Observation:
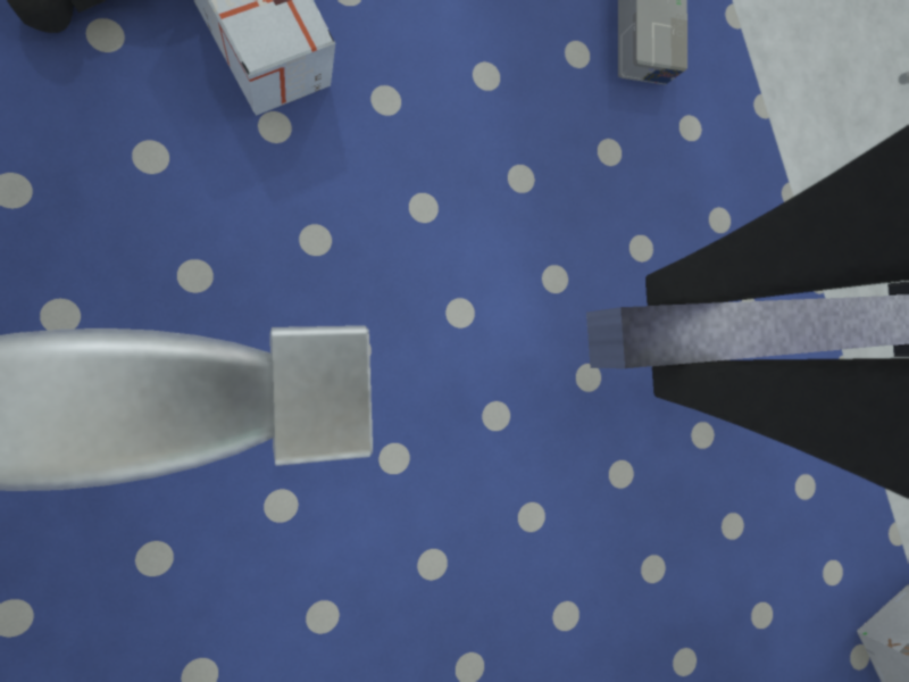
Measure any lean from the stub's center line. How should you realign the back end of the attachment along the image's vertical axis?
Tilt it down

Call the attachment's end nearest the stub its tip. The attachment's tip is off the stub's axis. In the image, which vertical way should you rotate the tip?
Up

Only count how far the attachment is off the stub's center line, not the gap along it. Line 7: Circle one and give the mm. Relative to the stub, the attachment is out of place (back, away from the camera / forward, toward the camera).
Back, away from the camera, 3.1 mm

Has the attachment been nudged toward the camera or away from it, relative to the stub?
Away from it

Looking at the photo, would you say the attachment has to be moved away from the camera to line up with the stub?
No

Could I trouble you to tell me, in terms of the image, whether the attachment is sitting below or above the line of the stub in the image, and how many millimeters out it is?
Below, 3.6 mm

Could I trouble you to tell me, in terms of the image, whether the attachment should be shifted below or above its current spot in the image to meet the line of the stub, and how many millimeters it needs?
Above, 3.6 mm
